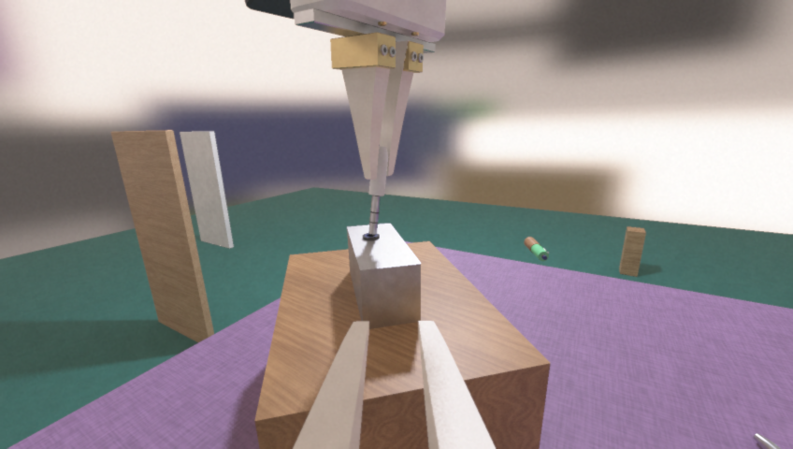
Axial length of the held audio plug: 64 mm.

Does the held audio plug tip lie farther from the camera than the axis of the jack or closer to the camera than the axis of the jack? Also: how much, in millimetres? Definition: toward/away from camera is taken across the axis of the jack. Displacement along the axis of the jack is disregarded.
Unclear from this view: somewhere between 13.0 mm closer and 2.0 mm closer. I'd look again from closer, or from another side.

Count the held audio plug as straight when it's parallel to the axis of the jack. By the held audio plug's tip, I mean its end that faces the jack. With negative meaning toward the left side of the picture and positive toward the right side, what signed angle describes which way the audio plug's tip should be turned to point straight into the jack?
+8°

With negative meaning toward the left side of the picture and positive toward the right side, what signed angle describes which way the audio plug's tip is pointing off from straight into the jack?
-8°

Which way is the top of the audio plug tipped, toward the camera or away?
away

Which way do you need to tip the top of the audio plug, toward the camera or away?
toward
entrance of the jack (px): [370, 235]
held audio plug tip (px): [372, 234]
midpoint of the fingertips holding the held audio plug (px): [379, 177]
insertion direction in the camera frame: [0.02, 0.96, 0.28]
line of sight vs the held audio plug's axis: 77°
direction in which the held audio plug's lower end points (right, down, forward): [-0.11, 0.98, 0.19]
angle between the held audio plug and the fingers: 10°
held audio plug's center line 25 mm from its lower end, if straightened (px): [371, 201]
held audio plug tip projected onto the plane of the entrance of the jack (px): [372, 236]
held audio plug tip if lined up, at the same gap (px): [370, 233]
